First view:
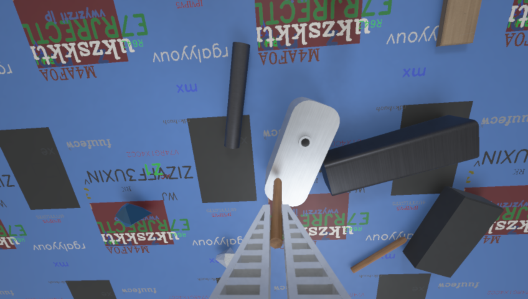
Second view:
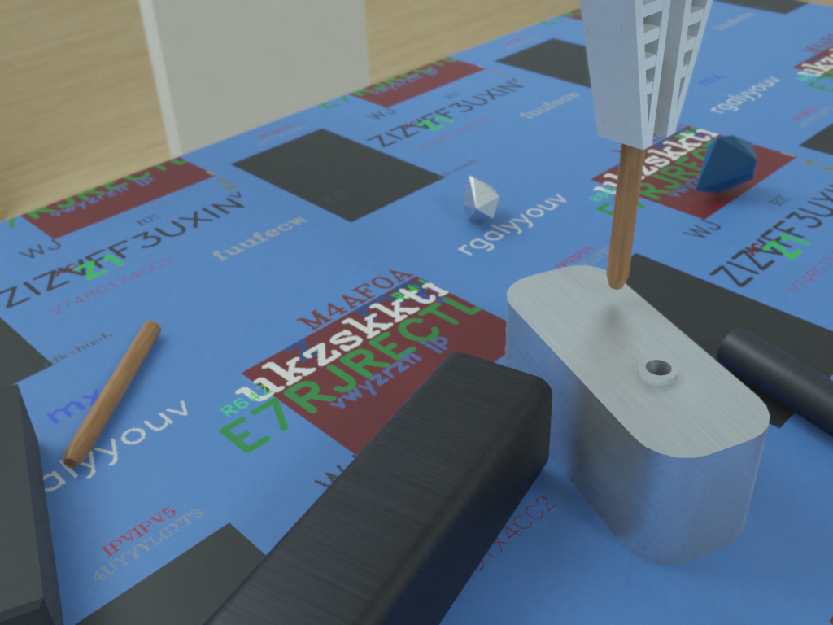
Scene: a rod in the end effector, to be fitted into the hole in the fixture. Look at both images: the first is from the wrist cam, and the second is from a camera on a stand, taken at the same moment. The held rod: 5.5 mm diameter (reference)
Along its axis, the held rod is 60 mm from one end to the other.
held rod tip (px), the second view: (616, 286)
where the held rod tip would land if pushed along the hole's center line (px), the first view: (277, 178)
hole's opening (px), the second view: (658, 367)
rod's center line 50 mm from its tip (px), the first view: (276, 228)

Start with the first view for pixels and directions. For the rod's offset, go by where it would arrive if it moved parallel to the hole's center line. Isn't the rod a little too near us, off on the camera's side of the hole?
No
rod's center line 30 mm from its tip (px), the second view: (629, 175)
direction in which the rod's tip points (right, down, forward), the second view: [0.01, 0.84, 0.54]
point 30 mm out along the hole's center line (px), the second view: (675, 251)
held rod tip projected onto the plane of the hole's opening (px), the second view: (615, 292)
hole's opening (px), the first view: (305, 142)
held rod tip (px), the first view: (277, 180)

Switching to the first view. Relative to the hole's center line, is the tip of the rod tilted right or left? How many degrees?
right, 2°

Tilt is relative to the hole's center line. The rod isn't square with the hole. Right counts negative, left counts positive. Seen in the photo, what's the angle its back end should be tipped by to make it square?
-2°
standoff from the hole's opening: 1.9 mm

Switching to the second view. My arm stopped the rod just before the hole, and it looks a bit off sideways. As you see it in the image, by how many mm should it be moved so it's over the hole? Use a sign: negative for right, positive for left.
-12.0 mm

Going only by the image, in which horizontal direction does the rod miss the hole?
Leftward

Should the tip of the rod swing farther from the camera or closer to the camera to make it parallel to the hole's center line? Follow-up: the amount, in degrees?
farther, 2°

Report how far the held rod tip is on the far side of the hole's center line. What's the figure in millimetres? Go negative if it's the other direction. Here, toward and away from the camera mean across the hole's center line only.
29.1
